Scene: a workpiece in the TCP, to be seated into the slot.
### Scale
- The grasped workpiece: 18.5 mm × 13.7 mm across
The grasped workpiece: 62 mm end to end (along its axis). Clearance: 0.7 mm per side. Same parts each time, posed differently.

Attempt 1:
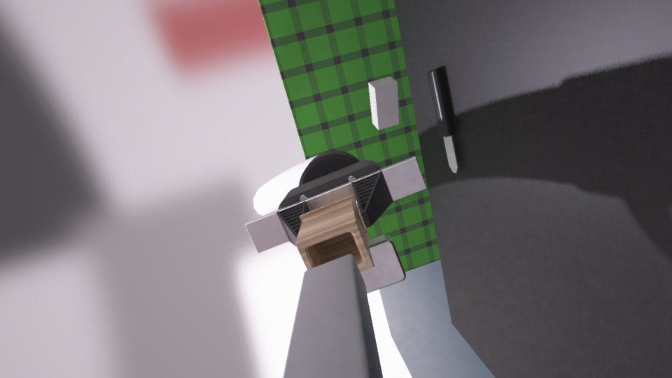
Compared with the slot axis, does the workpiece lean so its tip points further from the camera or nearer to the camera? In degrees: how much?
0.0°

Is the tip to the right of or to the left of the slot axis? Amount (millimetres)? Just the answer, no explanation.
0.2 mm left

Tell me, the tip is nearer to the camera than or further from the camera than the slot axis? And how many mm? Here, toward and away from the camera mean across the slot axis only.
0.4 mm nearer

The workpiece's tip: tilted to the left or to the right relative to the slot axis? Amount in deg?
0.0°

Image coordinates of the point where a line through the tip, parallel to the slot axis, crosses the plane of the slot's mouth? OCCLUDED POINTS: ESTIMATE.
(334, 255)

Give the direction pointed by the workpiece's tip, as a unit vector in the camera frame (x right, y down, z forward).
[0.00, -0.19, 0.98]

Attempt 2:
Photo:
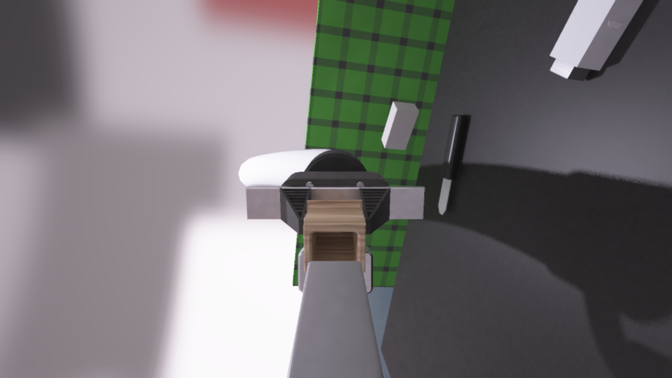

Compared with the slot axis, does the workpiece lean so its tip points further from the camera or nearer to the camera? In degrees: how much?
0.0°

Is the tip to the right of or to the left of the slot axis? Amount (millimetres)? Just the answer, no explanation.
0.0 mm

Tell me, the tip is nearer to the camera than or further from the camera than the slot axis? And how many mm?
0.0 mm

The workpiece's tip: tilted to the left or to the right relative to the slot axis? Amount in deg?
0.0°

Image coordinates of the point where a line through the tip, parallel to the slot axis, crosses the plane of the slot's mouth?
(334, 249)

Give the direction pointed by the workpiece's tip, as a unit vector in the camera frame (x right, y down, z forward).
[0.00, -0.19, 0.98]

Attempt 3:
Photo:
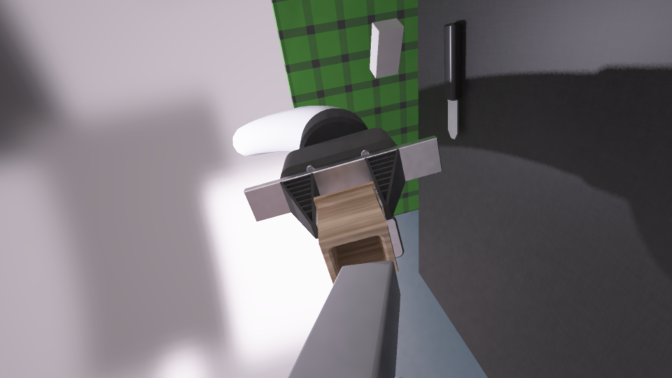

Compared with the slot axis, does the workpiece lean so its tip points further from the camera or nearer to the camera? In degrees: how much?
15.5° further

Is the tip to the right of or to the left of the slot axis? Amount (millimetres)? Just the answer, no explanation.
1.9 mm right

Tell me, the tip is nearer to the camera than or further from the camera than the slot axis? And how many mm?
0.0 mm

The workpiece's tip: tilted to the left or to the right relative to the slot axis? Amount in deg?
13.3° right

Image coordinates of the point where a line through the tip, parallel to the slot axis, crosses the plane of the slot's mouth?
(364, 257)

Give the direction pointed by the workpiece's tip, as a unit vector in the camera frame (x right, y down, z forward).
[0.22, -0.19, 0.96]

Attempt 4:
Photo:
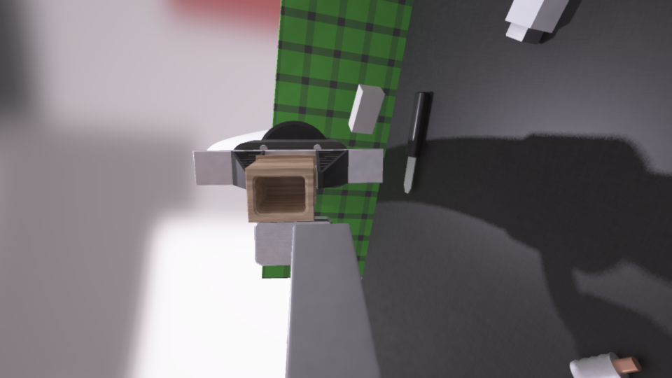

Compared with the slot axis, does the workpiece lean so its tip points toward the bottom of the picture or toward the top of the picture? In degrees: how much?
17.5° up

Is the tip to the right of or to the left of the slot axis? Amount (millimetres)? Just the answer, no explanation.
15.3 mm right

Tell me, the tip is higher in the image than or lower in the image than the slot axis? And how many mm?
9.9 mm lower

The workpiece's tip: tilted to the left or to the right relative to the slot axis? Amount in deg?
0.1° left

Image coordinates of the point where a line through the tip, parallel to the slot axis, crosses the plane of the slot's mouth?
(319, 218)

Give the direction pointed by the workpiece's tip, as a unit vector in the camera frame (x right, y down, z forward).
[-0.08, -0.48, 0.87]

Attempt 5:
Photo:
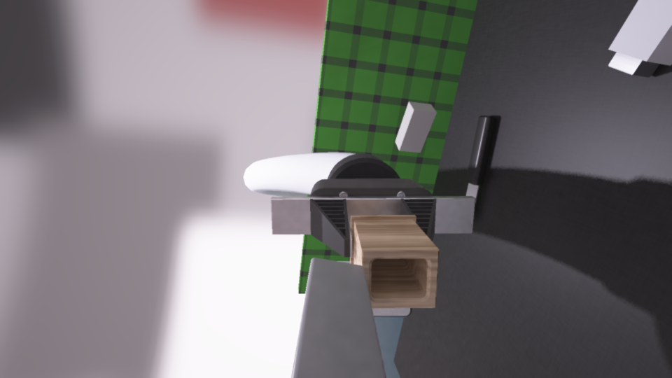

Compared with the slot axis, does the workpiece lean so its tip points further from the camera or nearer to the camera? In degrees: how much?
0.1° nearer

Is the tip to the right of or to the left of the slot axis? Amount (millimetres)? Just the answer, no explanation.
22.1 mm left

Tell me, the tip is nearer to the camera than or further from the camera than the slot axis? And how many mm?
6.0 mm nearer

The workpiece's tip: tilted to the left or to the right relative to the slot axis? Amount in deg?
0.7° right

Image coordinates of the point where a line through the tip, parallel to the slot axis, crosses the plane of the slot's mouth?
(334, 278)

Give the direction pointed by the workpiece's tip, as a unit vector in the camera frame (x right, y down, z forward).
[0.00, -0.19, 0.98]
